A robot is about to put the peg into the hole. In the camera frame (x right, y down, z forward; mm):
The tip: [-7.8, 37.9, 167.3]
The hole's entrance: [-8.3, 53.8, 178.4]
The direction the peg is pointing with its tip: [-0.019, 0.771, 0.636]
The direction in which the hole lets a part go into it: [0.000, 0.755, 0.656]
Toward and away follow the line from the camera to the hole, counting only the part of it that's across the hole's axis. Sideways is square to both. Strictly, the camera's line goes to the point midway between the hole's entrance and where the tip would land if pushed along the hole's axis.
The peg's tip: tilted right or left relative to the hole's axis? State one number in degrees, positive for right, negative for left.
-1
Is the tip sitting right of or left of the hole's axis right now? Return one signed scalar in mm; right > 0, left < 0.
1
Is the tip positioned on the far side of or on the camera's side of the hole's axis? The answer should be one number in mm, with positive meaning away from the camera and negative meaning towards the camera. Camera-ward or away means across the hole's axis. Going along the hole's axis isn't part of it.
2
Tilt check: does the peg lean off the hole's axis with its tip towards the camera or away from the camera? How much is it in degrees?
1° towards
